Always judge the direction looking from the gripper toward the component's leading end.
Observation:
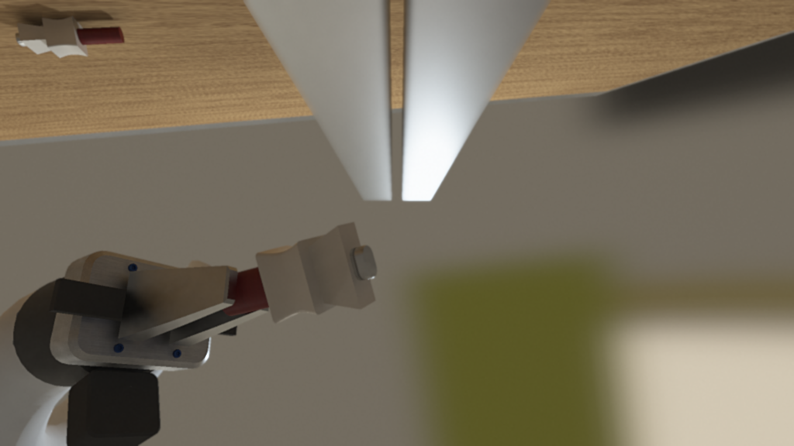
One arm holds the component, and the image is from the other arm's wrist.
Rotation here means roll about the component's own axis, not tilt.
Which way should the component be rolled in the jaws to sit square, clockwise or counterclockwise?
Counterclockwise

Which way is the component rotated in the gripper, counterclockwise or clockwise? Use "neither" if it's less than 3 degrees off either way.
Clockwise

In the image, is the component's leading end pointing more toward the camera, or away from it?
Toward
